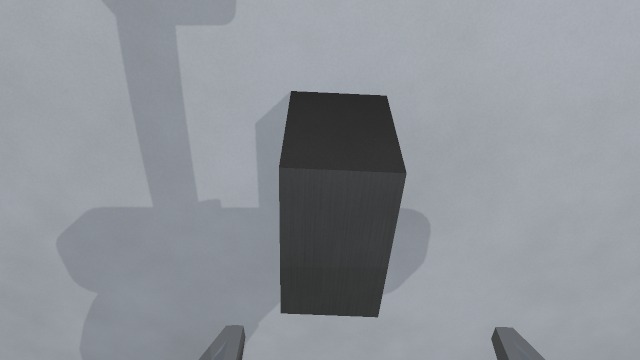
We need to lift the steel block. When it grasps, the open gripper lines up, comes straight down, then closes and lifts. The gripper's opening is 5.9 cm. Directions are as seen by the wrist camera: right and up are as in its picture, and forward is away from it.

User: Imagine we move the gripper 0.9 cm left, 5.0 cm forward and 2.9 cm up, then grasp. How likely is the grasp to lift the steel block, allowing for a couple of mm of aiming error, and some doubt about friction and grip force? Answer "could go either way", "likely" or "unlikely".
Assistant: likely
